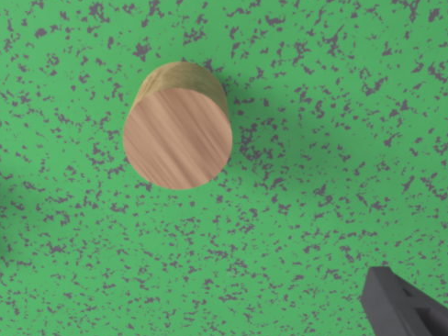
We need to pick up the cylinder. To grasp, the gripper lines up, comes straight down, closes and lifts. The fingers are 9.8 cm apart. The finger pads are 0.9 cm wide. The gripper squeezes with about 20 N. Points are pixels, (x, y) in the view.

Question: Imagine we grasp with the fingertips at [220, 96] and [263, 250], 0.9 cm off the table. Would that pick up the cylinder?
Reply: No.
